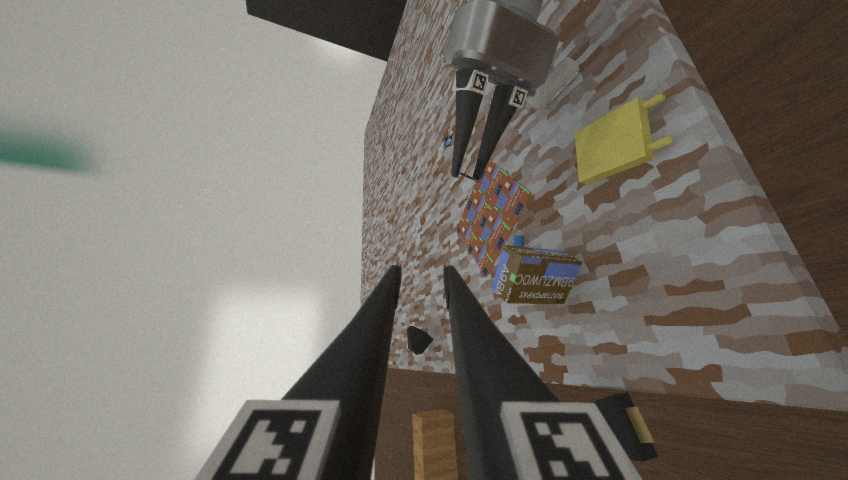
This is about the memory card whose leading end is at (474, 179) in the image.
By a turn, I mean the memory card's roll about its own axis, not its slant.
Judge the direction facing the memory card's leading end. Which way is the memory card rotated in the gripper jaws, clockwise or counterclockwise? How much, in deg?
clockwise, 11°

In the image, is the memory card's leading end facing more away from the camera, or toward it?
toward

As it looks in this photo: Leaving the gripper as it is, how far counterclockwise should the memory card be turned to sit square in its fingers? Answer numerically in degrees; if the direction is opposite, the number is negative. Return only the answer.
11
